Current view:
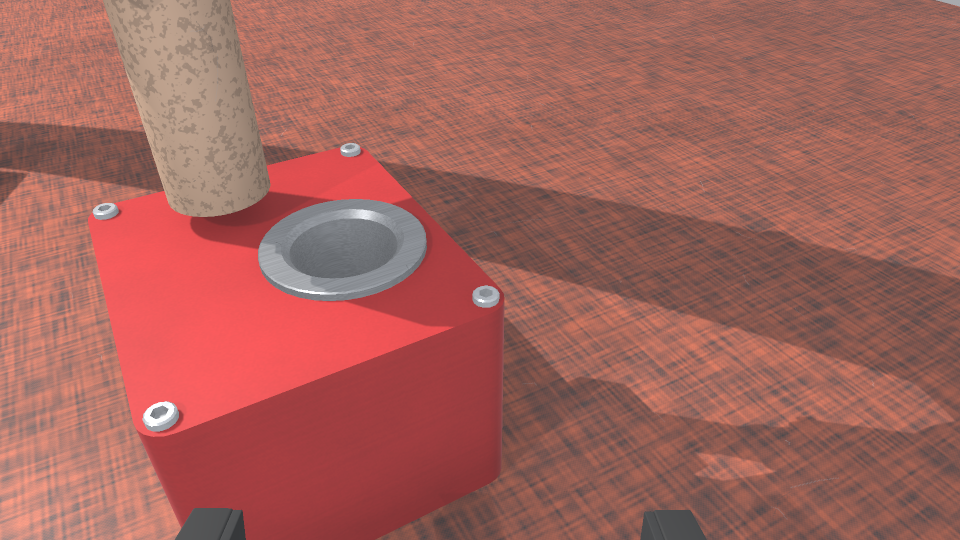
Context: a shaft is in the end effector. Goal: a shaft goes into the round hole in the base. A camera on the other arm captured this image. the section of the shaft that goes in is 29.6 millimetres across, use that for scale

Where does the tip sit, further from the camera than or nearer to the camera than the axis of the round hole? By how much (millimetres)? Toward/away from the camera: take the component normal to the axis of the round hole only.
Further, 31.6 mm
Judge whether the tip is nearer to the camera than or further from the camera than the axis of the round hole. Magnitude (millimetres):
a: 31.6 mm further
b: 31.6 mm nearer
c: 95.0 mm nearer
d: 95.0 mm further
a
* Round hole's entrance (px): (343, 241)
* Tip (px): (220, 191)
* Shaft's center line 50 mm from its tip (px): (174, 22)
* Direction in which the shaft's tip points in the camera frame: [0.02, 0.81, 0.59]
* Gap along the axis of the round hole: 5.0 mm
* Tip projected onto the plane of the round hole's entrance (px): (223, 205)
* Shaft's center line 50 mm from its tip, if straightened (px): (175, 22)
